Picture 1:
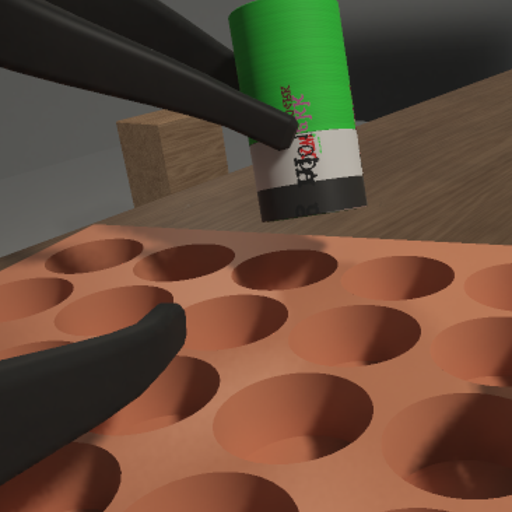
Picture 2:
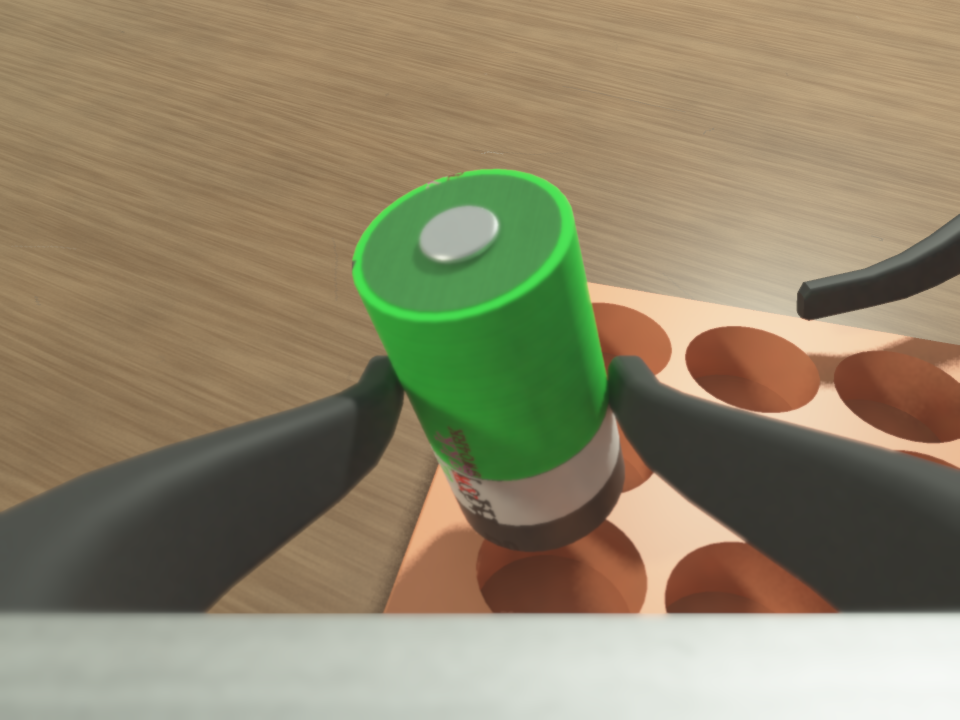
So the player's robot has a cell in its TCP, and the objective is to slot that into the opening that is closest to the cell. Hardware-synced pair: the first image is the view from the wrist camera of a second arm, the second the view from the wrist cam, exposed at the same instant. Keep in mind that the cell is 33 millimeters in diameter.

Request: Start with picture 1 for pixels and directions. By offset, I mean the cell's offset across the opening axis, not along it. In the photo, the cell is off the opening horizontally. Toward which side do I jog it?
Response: The left side

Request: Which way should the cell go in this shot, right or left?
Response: It should go left.

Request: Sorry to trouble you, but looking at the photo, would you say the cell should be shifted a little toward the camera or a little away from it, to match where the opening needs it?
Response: toward

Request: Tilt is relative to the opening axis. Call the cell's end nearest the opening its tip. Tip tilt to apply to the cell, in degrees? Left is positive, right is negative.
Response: +2°

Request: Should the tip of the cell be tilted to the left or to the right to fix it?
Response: The tip should be tilted to the left.

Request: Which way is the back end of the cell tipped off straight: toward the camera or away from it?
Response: The back end is tipped away from the camera.

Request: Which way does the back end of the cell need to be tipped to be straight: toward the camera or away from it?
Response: The back end needs to be tipped toward the camera.

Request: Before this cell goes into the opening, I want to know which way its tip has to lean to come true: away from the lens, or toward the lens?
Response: Away from the lens
